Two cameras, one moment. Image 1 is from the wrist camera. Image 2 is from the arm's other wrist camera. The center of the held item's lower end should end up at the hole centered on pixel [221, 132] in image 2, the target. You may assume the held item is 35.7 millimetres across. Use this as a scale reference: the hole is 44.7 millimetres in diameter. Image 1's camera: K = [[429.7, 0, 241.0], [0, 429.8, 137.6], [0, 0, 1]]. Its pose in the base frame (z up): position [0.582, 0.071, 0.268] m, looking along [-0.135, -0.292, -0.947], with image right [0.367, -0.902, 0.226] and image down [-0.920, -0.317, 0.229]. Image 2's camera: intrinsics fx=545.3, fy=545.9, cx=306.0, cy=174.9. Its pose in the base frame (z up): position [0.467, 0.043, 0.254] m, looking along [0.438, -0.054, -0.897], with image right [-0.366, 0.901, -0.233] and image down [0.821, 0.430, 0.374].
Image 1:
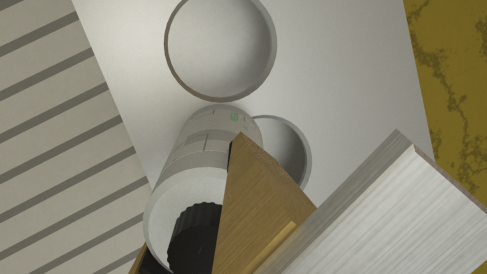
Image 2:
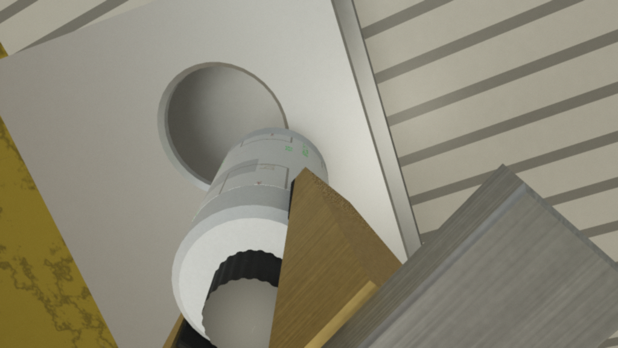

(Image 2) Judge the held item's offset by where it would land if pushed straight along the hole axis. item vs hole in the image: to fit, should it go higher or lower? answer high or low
high

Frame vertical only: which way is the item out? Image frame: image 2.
Toward the bottom

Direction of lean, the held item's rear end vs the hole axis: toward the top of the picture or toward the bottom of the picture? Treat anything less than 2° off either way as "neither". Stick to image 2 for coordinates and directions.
Up

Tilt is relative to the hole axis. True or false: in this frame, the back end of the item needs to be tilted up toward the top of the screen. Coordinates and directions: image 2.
False
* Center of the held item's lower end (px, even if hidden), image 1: (221,143)
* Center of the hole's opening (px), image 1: (262,166)
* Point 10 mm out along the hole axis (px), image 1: (268,173)
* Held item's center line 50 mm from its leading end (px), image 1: (213,193)
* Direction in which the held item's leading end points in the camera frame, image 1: [0.00, -0.31, 0.95]
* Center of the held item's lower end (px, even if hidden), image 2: (274,177)
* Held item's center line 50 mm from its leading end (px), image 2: (263,240)
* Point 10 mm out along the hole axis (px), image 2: (210,141)
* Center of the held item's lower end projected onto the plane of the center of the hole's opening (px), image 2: (278,173)
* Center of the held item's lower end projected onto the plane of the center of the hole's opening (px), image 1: (219,141)
